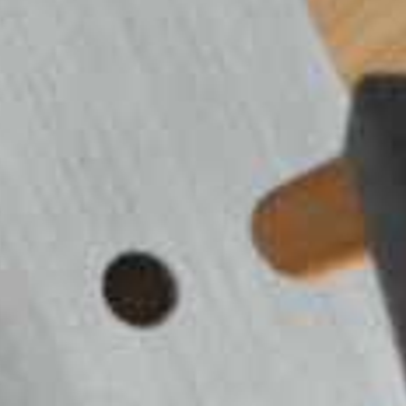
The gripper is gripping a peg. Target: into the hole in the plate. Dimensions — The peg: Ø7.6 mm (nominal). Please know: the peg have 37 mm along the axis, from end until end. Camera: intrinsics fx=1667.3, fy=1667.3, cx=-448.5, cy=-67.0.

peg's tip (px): [297, 232]
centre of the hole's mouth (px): [139, 288]
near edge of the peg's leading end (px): [253, 245]
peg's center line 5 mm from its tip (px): [326, 219]
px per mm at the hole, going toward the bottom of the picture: 10.1
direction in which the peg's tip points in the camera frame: [-0.02, 0.37, 0.93]
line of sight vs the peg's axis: 27 degrees
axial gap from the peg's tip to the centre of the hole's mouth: 44.3 mm
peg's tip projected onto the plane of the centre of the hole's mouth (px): [115, 285]
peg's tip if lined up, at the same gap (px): [329, 237]
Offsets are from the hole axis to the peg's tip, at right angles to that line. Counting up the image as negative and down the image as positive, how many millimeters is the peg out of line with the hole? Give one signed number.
-1.0 mm
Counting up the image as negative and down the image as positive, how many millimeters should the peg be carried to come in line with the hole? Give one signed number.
+1.0 mm
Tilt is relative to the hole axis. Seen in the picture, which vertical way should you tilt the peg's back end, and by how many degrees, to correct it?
Down, 4°
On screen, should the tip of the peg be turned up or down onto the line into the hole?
up
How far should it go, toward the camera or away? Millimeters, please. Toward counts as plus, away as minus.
-2.3 mm
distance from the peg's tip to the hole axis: 2.5 mm
